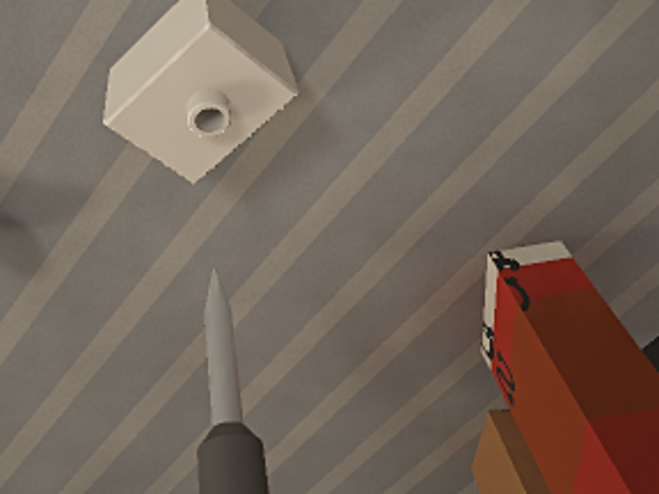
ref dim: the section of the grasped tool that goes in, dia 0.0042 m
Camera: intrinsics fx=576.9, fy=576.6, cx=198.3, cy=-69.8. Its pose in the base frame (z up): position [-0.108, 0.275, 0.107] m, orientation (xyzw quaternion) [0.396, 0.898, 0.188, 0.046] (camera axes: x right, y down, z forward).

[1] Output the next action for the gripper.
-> Swing the grasped tool's rear end 9 deg closer to the camera, pivoting on its tip. Move the grasped tool 2.1 mm right and 14.1 mm closer to the camera. Then guide it straight in.
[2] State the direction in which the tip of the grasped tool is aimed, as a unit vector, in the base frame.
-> [-0.11, -0.10, -0.99]
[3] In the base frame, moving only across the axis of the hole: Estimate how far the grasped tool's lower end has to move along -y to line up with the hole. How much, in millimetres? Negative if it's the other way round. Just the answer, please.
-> 9.2
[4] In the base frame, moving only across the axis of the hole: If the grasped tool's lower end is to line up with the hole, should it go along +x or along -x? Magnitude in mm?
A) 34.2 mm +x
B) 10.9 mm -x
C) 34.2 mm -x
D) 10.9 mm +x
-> B
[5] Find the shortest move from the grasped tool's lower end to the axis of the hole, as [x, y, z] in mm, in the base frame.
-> [-10.9, -9.2, 0.0]
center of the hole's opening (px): [209, 120]
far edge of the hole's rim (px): [211, 132]
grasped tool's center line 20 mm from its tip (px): [227, 422]
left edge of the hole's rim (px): [194, 122]
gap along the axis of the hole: 19.0 mm
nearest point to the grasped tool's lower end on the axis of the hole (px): [220, 204]
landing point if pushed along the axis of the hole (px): [205, 179]
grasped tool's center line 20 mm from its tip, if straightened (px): [228, 410]
